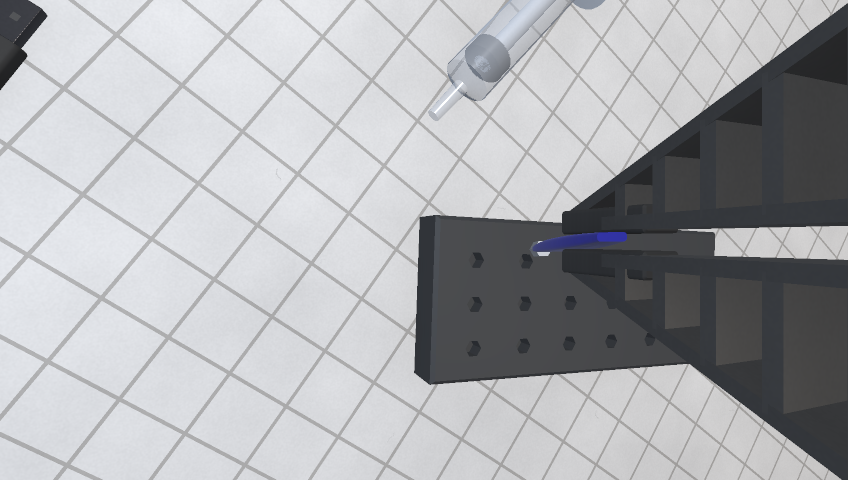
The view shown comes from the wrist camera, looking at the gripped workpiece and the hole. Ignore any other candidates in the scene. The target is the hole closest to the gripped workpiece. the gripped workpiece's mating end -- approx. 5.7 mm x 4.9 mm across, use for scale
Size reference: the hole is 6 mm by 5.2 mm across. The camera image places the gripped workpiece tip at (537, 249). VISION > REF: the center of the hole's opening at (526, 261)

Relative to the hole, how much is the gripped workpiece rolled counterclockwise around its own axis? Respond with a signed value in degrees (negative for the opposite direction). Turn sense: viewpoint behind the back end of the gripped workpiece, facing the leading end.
+2

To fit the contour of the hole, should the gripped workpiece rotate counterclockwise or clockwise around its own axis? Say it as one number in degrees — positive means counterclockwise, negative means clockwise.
-2

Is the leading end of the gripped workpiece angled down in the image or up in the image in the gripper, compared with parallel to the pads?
Down

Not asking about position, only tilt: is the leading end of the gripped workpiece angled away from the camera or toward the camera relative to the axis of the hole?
Away

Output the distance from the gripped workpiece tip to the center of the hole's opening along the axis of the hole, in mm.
7.2 mm

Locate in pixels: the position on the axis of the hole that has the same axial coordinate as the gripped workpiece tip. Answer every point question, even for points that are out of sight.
(537, 262)

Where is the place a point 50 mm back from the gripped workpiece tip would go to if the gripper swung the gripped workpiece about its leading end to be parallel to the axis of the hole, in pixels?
(657, 253)

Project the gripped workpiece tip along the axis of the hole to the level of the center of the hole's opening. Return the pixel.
(525, 249)

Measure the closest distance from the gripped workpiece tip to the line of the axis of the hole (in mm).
4.5 mm
